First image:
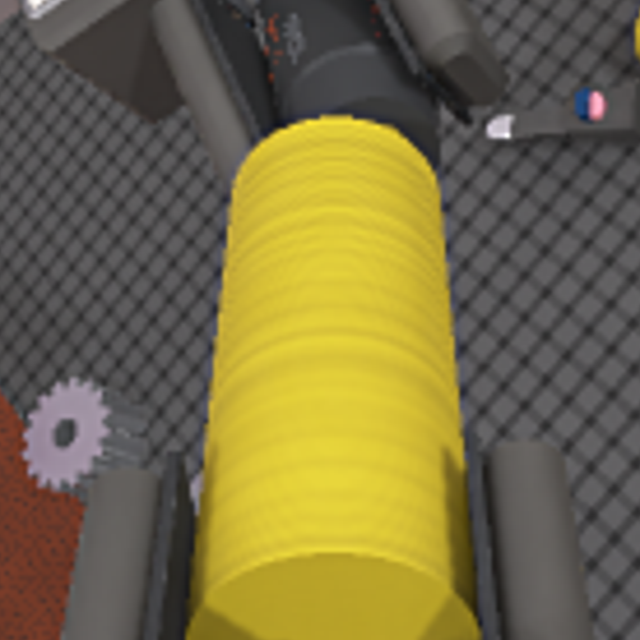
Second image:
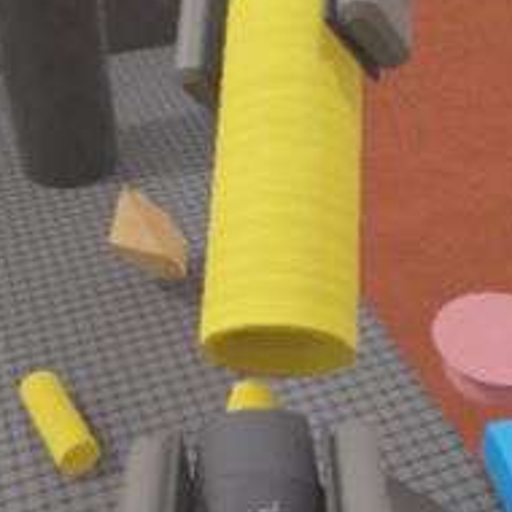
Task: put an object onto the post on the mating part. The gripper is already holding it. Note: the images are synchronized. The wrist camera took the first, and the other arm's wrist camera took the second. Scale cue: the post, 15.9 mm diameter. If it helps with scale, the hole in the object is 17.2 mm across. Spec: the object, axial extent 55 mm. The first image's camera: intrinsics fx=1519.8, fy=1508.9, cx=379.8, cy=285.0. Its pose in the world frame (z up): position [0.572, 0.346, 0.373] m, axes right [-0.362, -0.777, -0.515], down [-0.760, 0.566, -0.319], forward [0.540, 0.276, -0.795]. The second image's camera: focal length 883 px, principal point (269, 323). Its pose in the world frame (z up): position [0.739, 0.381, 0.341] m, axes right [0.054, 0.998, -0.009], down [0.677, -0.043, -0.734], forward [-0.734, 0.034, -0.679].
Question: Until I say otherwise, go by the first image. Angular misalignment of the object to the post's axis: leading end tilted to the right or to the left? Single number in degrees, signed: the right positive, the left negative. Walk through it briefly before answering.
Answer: Leading end at (336, 205)
50 mm back along its center line: (333, 599)
If it were straight, that would be at (423, 589)
The difference has a component of 89.8 px to the left
At about 14.17 px/mm, that's 89.8 / 14.17 = 6.3 mm
Its tail end leans asin(6.3 / 50) = 7° that way, so its leading end points to the right
=> +7

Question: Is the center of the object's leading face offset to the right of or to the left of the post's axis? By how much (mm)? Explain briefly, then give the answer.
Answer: Leading end at (336, 205), post at (379, 186)
Gap along the axis ≈ 3.2 mm
Pushed straight on, it lands at (332, 187)
Its miss has a component of 46.5 px to the left
Scale that way ≈ 10.13 px/mm
Offset = 46.5 / 10.13 = 4.6 mm
=> Left, 4.6 mm

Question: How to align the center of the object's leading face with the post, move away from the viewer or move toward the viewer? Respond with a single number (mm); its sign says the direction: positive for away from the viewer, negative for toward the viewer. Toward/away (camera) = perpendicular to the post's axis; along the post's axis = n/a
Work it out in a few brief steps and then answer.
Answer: The first image: leading end at (336, 205), post at (379, 186)
The second image: leading end at (277, 354), post at (251, 387)
Let g be the gap along the axis, d the offset away from the first image's camera, and s the offset to the right in the first image
s ≈ -4.6 mm
In the first image it looks 0.6 mm out along the axis: 0.56 g + 0.83 d + 0.02 s = 0.6
In the second image it looks 4.1 mm out along the axis: 0.93 g - 0.33 d - 0.16 s = 4.1
Solving: g = 3.2 mm, d = -1.3 mm
=> +1.3
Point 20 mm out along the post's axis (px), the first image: (413, 307)
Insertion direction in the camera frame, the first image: [-0.15, -0.59, 0.79]
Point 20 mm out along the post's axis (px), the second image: (245, 254)
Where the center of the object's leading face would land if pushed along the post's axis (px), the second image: (279, 377)

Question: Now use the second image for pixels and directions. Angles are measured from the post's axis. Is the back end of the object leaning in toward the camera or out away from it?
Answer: toward
